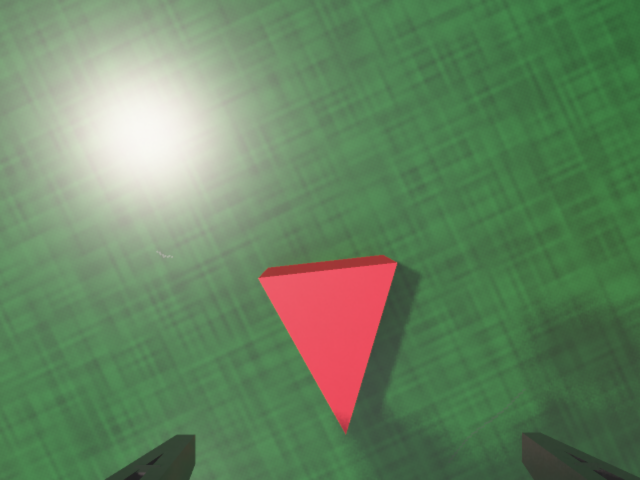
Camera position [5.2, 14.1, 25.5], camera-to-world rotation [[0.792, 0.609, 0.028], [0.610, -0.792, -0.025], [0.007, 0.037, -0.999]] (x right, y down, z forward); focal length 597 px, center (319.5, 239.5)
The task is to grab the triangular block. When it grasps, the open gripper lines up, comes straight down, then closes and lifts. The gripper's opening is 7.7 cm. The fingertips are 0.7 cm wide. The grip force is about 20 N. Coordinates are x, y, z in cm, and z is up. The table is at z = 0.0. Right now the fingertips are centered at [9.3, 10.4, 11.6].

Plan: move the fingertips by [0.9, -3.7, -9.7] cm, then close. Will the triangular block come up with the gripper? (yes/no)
no
